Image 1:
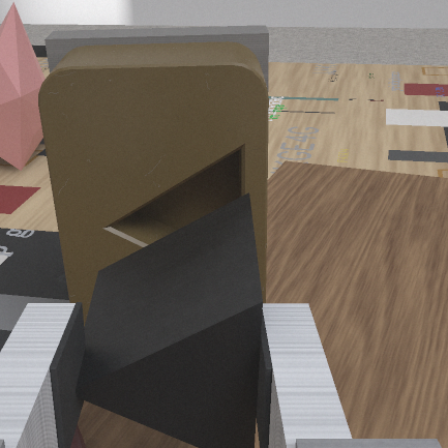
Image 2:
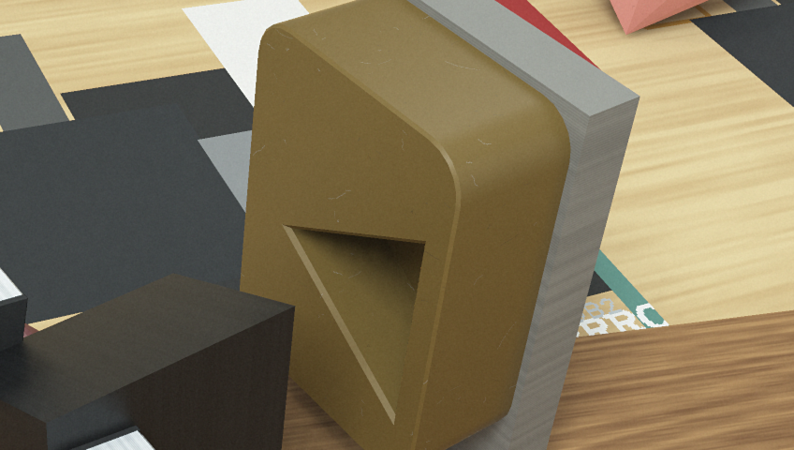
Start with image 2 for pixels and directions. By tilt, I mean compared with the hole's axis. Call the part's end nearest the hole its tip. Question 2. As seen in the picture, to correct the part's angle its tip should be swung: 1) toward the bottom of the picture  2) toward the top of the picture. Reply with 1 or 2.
1
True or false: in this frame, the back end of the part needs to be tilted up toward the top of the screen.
True
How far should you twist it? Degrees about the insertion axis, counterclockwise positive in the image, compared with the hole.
+2
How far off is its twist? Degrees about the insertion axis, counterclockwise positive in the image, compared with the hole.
-2
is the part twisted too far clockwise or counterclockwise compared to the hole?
clockwise
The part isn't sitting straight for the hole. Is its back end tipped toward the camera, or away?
Away
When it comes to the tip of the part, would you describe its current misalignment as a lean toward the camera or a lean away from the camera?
Toward
